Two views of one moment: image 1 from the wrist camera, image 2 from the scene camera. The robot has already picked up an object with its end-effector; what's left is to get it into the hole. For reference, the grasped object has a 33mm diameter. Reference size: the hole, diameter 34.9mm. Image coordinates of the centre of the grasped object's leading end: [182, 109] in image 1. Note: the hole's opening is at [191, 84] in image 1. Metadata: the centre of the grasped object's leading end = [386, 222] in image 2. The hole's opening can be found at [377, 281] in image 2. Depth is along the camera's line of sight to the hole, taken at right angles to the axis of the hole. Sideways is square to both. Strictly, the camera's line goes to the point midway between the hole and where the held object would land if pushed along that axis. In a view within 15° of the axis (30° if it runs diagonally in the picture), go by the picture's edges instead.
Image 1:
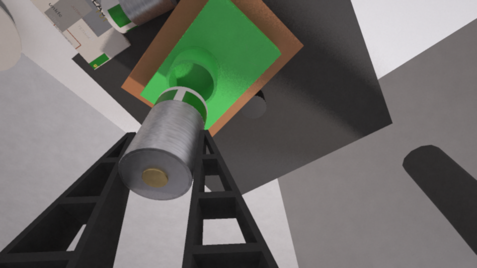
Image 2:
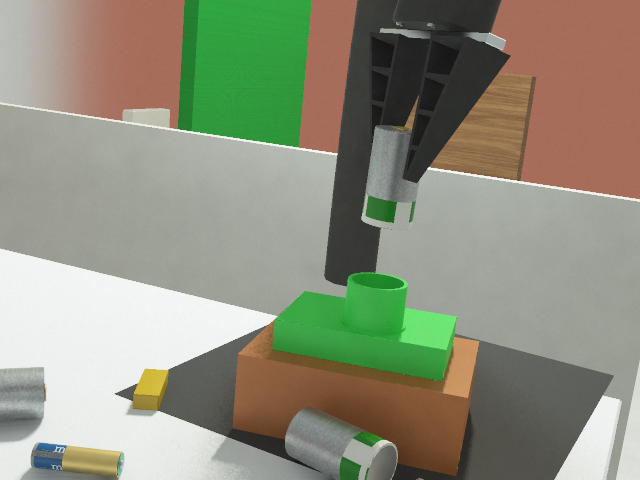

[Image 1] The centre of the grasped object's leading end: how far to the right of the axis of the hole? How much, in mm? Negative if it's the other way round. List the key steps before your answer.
Tip at [182, 109], hole at [191, 84]
Gap along the axis ≈ 39.7 mm
Pushed straight in, it lands at [190, 85]
Its miss has a component of 1.3 px to the left
Scale that way ≈ 1.31 px/mm
Offset = 1.3 / 1.31 = 1.0 mm
So: -1.0
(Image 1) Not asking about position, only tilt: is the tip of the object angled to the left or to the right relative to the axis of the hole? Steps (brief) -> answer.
Tip at [182, 109]
50 mm back along its center line: [162, 160]
If it were straight, that would be at [166, 159]
The difference has a component of 4.3 px to the left
At about 2.14 px/mm, that's 4.3 / 2.14 = 2.0 mm
Its back end leans asin(2.0 / 50) = 2° that way, so its tip points to the right
So: right
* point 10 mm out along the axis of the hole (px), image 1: [190, 90]
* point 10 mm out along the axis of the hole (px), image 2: [379, 266]
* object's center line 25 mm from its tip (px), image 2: [392, 185]
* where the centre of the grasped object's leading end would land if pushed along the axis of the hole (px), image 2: [379, 281]
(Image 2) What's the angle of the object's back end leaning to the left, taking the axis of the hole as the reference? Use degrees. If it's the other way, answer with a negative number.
-2
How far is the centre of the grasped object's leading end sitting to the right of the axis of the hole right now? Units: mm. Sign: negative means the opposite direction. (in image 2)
1.2
